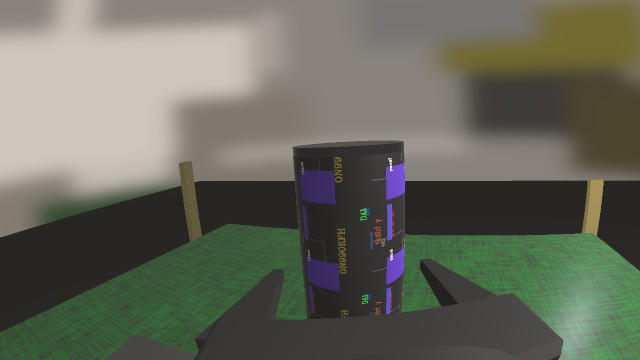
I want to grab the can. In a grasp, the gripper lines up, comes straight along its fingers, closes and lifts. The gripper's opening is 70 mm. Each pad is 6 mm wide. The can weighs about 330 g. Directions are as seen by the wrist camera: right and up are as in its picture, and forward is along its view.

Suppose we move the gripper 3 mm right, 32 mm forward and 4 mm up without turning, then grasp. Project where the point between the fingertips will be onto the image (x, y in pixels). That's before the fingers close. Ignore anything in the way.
(352, 248)

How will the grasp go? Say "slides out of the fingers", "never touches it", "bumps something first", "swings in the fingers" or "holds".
holds
